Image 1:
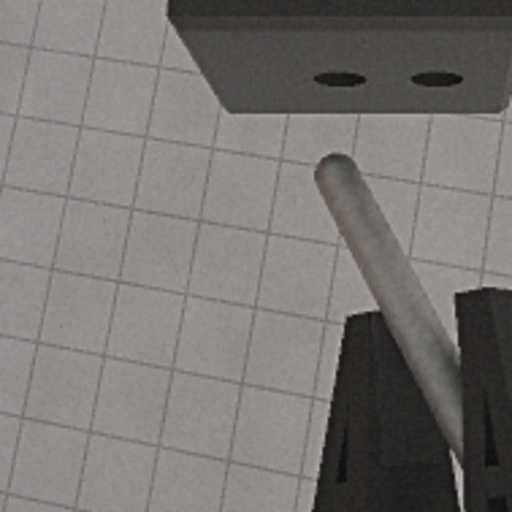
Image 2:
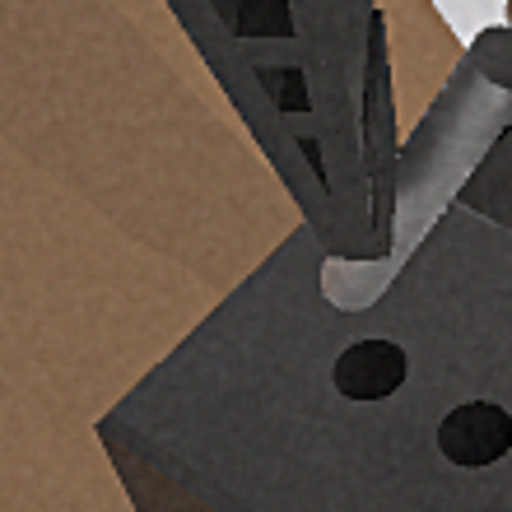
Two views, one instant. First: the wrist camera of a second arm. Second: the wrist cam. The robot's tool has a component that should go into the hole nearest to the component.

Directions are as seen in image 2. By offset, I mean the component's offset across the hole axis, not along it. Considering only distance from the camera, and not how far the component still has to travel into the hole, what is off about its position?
It is too far from the camera

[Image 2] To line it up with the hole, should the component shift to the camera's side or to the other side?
the camera's side

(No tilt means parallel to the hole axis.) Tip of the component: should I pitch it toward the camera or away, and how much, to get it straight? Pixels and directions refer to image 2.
Toward, 19°

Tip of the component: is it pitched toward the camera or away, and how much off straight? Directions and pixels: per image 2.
Away, 19°

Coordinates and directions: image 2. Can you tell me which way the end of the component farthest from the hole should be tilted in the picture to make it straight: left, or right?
Left
